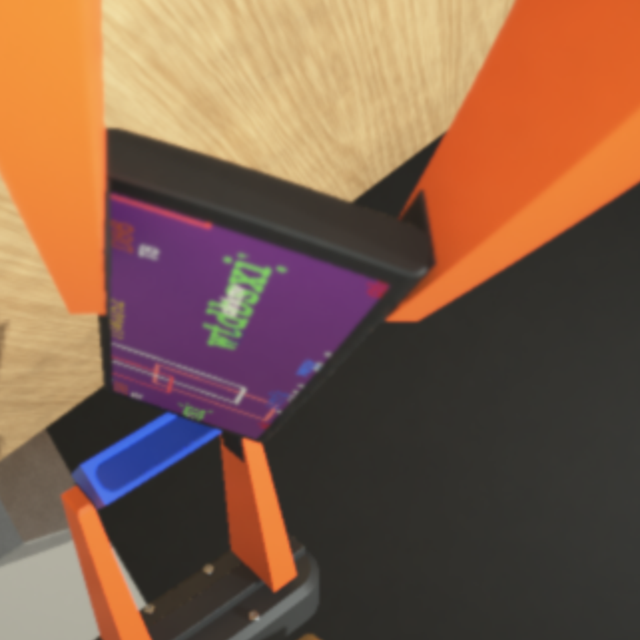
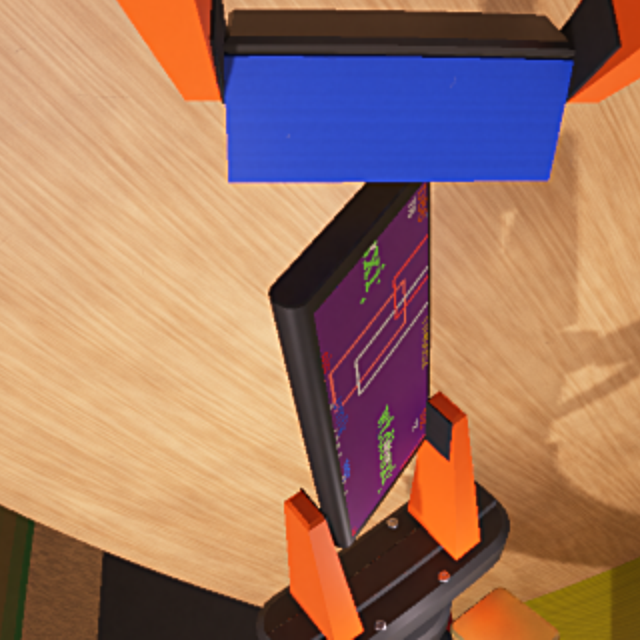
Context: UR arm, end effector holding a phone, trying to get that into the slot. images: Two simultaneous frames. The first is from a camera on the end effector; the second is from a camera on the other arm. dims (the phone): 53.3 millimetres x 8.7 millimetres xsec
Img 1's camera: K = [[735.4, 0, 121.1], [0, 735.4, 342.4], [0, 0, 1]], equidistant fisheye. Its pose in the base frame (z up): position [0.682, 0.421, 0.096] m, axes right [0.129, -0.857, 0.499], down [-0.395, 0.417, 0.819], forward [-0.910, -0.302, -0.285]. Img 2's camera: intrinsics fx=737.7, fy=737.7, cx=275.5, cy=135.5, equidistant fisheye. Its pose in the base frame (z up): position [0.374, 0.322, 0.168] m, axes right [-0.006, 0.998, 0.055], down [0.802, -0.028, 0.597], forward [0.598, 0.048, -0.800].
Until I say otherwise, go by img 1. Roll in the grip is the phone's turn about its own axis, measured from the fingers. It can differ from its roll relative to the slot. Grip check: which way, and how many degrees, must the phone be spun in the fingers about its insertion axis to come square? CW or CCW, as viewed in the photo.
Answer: CCW 19°
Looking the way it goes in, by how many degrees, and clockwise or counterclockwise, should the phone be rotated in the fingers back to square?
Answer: It should be rotated 19° counterclockwise back to square.
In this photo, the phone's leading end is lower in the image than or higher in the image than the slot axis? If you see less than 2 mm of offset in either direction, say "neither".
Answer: Higher
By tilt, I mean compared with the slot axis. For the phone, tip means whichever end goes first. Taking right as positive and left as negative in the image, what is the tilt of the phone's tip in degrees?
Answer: 11°
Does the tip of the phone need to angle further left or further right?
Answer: Further left
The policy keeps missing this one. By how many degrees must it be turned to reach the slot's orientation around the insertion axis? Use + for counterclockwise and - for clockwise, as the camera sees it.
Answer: 52°
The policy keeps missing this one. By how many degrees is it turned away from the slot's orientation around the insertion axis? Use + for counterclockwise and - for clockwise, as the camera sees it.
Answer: -52°
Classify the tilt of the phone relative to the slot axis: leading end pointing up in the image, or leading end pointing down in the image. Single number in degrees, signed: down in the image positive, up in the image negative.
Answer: 1
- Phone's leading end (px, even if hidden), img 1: x=188, y=405
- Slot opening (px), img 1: x=170, y=437
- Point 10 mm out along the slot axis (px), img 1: x=178, y=431
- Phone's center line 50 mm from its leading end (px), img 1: x=206, y=354
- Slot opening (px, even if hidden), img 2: x=388, y=160
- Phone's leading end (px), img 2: x=356, y=216
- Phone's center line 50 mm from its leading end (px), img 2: x=369, y=358
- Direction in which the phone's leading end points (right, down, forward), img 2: [-0.14, -0.79, -0.59]
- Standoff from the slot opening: 16.8 mm
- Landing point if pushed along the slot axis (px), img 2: x=361, y=146
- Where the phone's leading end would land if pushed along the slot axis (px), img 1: x=173, y=416
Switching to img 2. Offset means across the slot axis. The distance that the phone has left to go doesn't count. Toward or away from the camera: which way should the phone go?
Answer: Toward the camera
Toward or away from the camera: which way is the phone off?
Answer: Away from the camera
